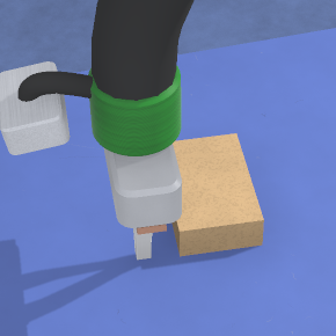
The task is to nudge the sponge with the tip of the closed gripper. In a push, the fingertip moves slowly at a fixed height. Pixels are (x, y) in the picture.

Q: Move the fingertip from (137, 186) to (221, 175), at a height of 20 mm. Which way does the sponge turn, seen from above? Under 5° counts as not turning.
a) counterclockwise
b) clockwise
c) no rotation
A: b
